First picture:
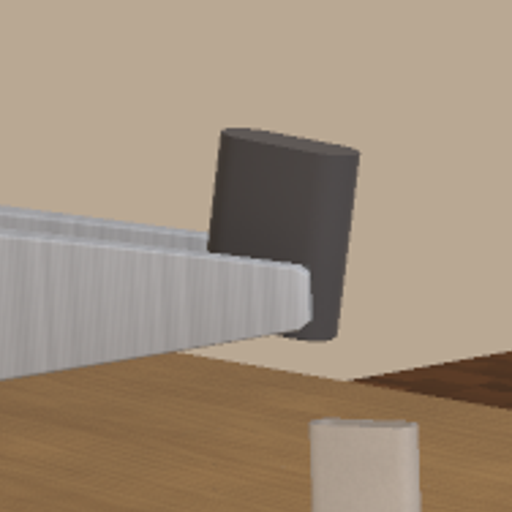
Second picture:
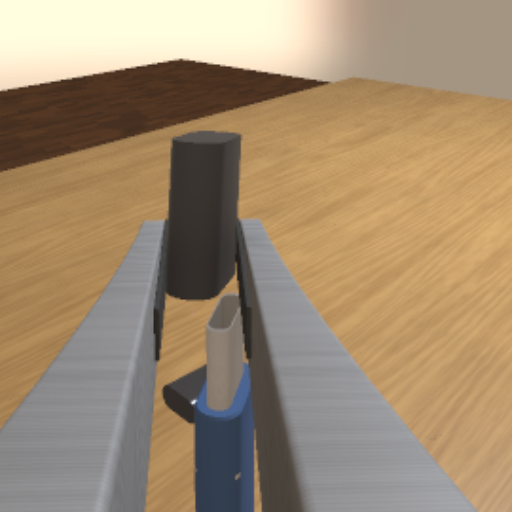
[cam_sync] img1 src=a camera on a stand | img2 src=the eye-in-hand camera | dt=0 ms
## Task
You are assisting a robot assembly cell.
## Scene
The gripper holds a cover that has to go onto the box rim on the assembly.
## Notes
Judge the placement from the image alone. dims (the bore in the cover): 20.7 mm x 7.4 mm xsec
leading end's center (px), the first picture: x=267, y=325
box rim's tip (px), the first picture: x=363, y=423
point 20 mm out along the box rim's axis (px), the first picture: x=359, y=307
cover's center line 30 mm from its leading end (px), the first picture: x=288, y=155
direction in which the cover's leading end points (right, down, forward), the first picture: [-0.13, 0.98, 0.16]
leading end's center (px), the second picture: x=201, y=282
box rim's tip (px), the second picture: x=225, y=311
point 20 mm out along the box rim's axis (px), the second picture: x=225, y=235
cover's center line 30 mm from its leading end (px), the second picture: x=207, y=147
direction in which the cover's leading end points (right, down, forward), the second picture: [-0.05, 1.00, 0.03]
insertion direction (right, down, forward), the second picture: [0.00, 0.98, 0.19]
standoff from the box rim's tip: 16 mm
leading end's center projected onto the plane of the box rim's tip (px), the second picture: x=201, y=349
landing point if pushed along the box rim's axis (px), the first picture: x=271, y=418

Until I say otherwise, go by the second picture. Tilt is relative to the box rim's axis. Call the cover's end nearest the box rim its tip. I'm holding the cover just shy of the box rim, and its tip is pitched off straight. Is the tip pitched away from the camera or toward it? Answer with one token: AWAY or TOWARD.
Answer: TOWARD

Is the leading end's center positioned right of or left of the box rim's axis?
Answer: left

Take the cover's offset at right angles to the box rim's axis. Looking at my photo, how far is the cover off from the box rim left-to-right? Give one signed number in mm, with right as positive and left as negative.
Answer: -6 mm

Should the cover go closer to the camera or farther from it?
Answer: Farther

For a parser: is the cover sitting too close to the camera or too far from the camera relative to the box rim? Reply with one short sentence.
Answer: It is too close to the camera.

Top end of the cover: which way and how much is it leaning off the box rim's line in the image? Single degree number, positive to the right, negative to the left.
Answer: 2.8°

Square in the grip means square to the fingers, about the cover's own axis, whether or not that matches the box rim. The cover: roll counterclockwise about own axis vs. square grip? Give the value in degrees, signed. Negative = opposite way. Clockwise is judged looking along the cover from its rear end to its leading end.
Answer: -15.8

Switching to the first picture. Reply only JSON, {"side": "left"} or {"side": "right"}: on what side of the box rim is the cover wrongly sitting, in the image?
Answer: {"side": "left"}
